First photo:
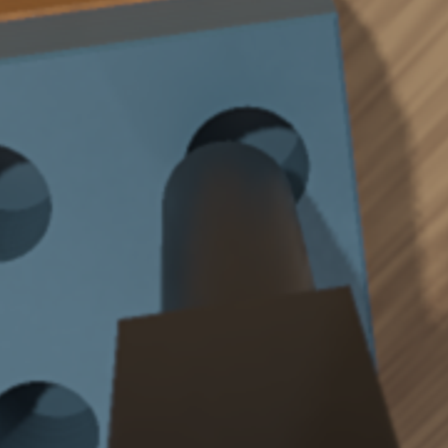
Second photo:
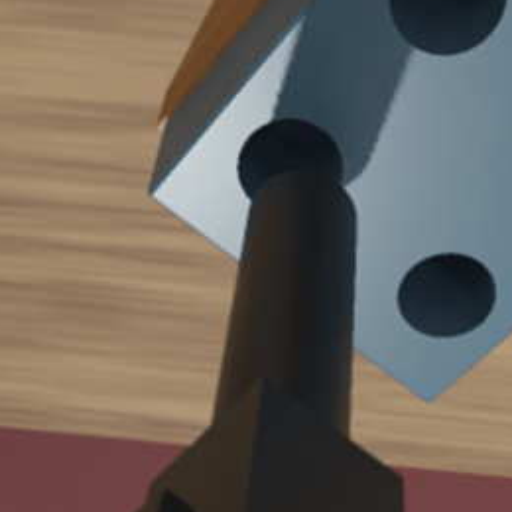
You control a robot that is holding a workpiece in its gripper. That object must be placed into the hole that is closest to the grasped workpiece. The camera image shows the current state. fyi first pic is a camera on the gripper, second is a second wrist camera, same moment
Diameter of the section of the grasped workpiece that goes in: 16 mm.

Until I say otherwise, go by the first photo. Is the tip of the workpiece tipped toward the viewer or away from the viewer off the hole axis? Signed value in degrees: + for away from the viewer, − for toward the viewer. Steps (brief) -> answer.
If it were straight, the workpiece would be seen about 18° from end-on
It's seen about 17° from end-on
Its back end leans 18 - 17 = 1° toward the viewer, so its tip points away from the viewer
Answer: 1
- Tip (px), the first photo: [228, 205]
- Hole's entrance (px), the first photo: [246, 168]
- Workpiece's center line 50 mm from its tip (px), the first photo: [246, 370]
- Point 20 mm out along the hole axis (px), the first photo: [251, 219]
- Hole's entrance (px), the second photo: [289, 169]
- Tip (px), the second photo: [302, 221]
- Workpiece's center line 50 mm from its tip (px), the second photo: [280, 435]
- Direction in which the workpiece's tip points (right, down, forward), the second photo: [0.05, -0.67, 0.74]
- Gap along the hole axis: 13.1 mm
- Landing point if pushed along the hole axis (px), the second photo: [304, 179]
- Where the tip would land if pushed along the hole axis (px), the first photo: [226, 173]
